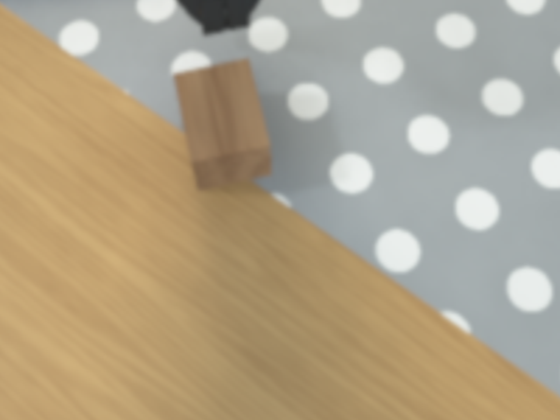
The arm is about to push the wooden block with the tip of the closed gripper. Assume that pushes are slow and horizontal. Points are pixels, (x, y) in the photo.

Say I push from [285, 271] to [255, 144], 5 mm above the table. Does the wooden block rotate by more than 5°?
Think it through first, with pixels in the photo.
In the photo, it goes mostly up.
The center of mass is at [223, 125]. Projected to the push's height, it's at [224, 135].
The push's line passes right of the center of mass.
Pushing up, right of the center of mass, turns it counterclockwise.
Answer: Yes.
